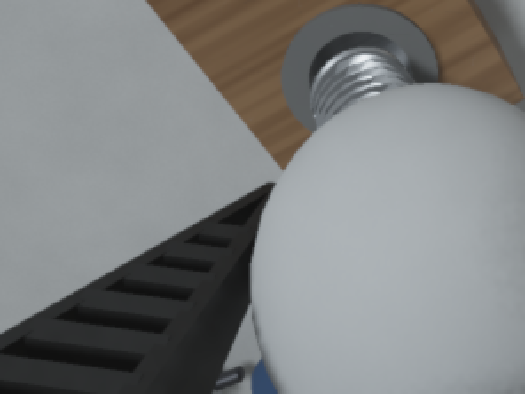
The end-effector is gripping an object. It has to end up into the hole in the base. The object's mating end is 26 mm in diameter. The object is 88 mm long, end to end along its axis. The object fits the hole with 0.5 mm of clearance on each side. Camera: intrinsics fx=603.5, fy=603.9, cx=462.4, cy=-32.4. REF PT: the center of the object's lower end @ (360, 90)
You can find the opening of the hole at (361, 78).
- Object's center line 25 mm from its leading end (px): (383, 144)
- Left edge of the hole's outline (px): (308, 77)
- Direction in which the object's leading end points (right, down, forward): [-0.35, -0.29, 0.89]
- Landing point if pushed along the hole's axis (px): (361, 79)

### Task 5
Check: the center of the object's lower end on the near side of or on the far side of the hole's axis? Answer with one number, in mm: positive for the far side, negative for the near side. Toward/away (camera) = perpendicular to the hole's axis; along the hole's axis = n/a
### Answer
0
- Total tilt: 13 degrees
